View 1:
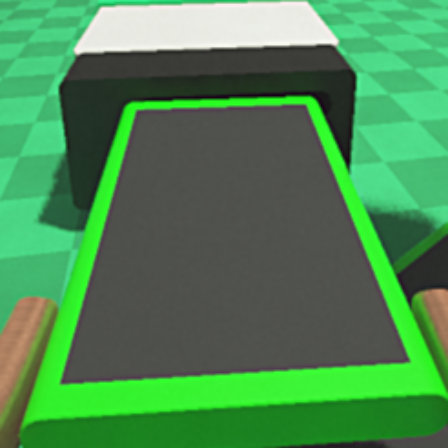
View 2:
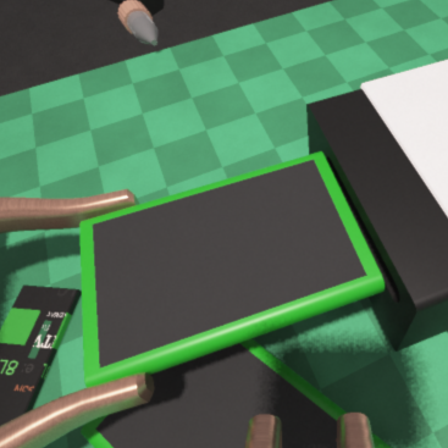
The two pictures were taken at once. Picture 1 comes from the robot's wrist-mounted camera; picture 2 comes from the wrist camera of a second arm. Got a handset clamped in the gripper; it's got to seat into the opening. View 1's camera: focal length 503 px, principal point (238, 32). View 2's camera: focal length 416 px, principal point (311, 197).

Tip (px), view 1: (221, 112)
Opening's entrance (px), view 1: (235, 110)
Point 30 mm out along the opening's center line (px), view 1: (242, 156)
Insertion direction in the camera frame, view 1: [-0.08, -0.32, 0.94]
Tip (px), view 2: (349, 214)
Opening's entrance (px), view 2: (358, 223)
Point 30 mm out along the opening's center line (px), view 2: (288, 247)
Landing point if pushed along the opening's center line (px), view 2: (353, 213)
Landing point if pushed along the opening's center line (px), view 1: (221, 110)

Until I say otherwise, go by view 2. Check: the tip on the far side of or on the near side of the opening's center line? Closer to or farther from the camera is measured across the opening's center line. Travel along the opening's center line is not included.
Far side

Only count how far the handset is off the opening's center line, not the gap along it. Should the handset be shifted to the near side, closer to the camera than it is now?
Yes

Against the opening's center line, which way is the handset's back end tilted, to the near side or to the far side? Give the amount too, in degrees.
Far side, 1 degree

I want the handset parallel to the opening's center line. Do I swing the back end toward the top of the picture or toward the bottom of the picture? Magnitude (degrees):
Down, 1 degree

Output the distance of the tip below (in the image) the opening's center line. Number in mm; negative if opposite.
-4

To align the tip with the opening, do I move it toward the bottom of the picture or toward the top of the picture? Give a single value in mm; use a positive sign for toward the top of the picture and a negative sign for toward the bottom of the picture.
-4

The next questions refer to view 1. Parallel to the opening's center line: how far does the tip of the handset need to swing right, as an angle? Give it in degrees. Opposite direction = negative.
-1
